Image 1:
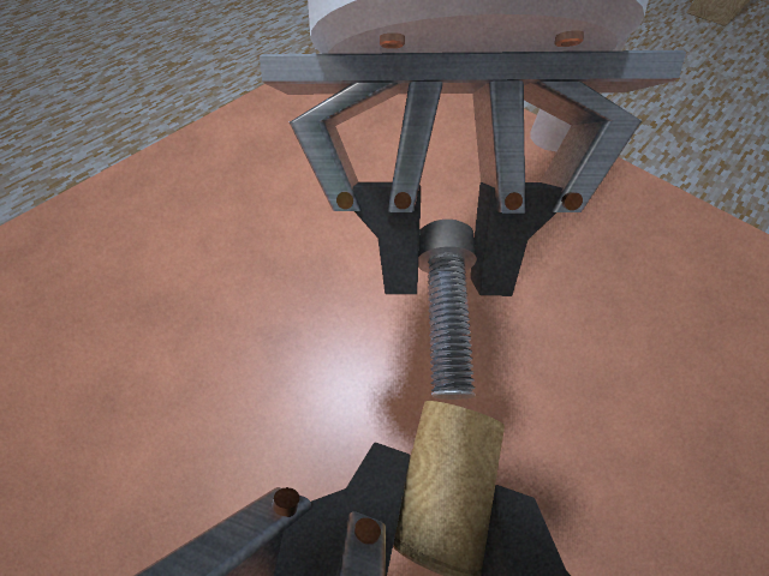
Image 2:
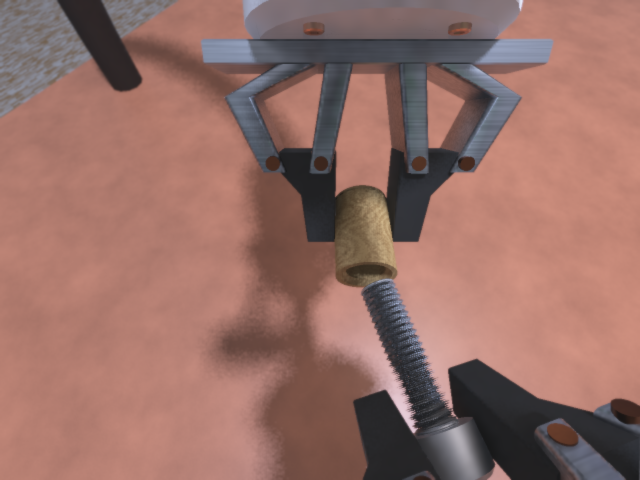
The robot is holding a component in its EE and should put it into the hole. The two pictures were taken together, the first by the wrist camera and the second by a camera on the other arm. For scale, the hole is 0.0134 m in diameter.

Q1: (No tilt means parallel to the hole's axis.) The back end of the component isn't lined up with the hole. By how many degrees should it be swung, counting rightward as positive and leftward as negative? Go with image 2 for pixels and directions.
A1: -16°
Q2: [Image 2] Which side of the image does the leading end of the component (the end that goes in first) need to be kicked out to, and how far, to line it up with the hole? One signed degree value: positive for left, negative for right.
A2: -16°
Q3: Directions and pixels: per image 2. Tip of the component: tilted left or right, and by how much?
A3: Left by 16°
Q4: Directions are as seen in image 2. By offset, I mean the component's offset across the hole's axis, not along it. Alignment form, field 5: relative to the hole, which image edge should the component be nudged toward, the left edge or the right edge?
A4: Left edge
